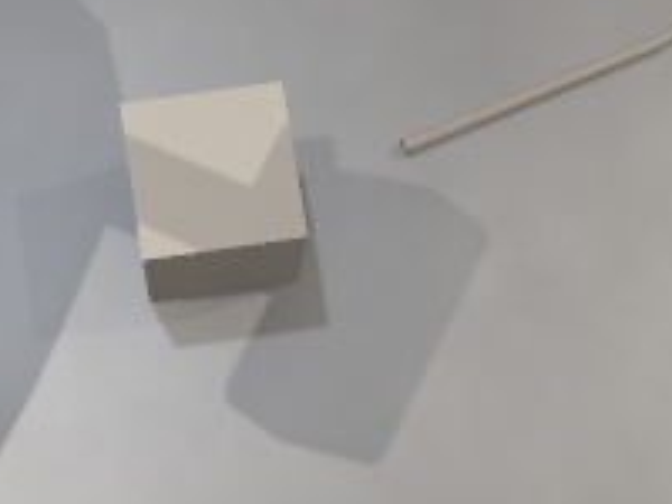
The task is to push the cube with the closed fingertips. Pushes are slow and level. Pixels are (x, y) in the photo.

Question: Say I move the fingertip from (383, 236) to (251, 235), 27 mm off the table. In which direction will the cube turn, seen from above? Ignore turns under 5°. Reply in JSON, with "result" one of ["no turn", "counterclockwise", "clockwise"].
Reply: {"result": "clockwise"}
